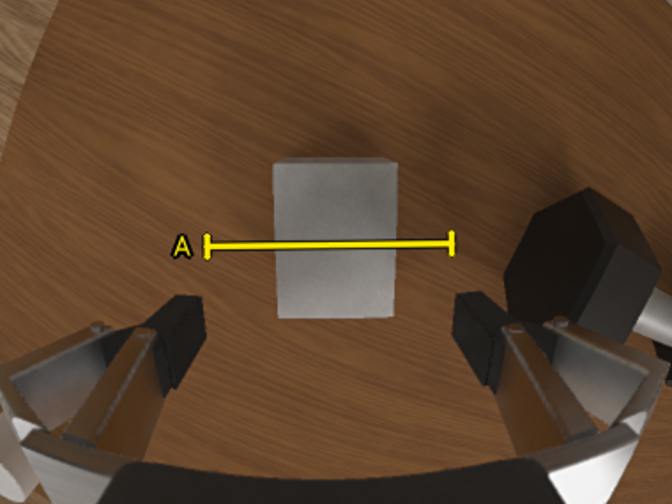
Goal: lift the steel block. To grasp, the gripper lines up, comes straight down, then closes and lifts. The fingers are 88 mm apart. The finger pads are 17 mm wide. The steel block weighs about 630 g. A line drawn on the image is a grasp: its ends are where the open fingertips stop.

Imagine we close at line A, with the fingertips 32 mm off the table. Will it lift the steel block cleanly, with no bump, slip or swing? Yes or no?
Yes
